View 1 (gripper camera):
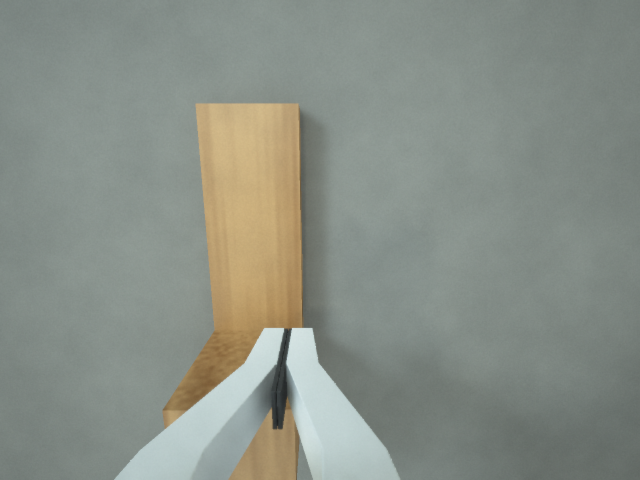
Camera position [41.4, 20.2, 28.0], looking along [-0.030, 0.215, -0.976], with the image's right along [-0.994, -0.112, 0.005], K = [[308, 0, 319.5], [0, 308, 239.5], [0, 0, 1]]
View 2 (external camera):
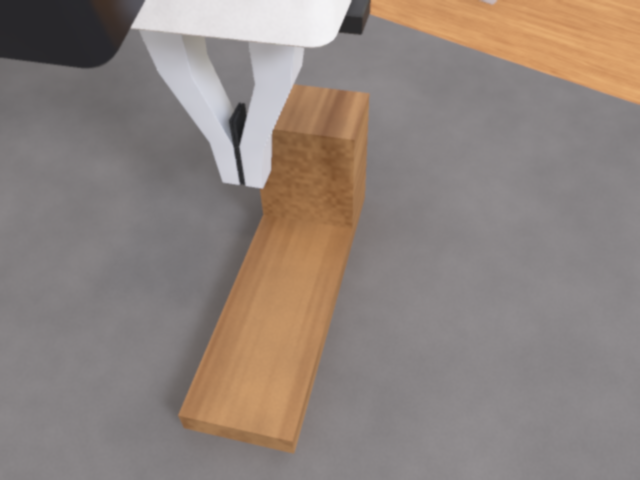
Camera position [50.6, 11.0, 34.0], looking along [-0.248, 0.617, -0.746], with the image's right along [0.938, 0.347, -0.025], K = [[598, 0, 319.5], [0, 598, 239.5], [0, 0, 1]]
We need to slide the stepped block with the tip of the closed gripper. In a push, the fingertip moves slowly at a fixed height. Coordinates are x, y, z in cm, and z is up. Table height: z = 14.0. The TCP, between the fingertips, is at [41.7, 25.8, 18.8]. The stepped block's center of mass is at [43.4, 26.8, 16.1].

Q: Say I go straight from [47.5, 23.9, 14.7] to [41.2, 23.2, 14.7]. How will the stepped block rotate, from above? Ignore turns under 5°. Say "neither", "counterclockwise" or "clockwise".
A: clockwise
